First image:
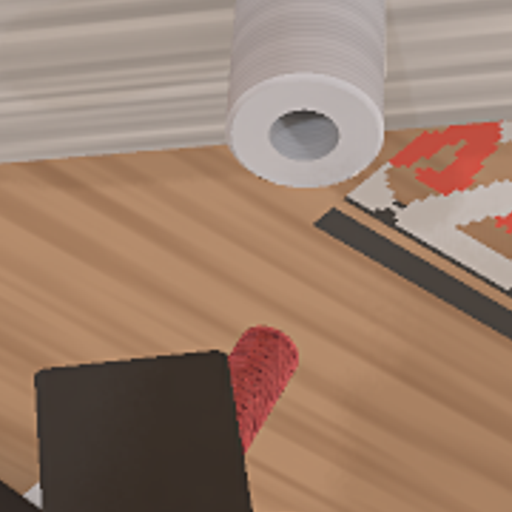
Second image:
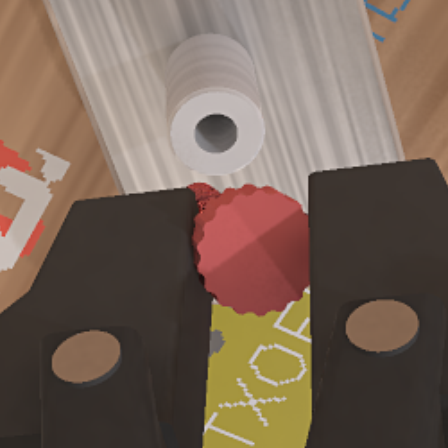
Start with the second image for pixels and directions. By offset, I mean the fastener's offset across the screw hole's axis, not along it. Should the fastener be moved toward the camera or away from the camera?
away from the camera
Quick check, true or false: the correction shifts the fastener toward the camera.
False
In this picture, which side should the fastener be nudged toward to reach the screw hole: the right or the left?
It should be nudged toward the right.
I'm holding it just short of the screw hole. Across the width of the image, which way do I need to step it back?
To the right.
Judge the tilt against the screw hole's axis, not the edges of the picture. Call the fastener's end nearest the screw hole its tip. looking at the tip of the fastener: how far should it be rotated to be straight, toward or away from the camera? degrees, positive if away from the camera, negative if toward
-19°
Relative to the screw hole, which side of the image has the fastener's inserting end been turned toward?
Left
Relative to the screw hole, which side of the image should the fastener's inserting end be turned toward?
Right
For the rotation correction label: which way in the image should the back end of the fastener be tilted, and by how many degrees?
Left, 10°
